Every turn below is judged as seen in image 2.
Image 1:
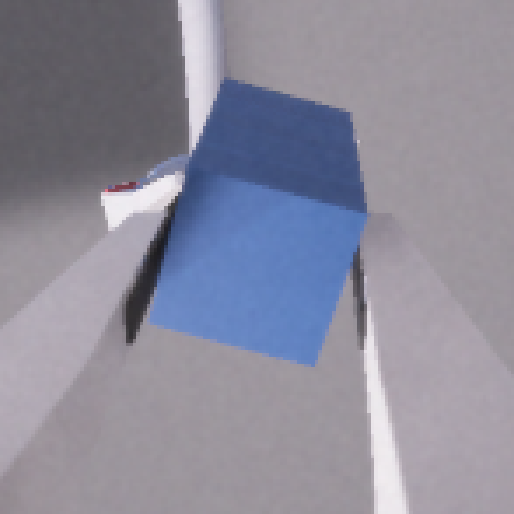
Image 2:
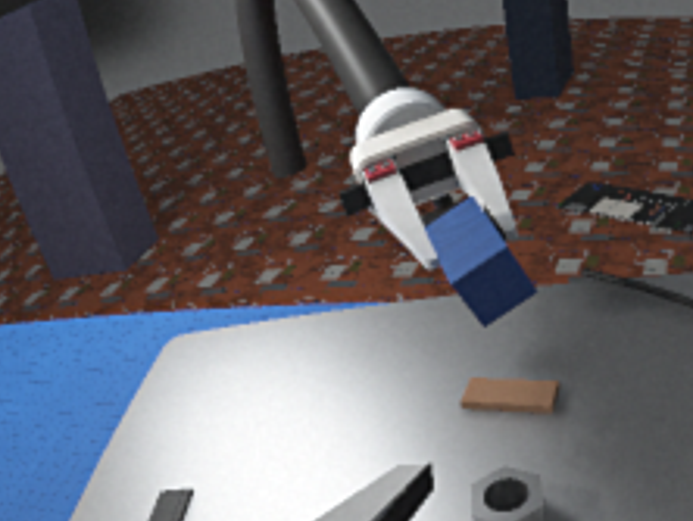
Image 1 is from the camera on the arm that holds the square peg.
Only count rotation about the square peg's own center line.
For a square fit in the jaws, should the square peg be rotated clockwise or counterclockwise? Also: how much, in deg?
clockwise, 16 degrees
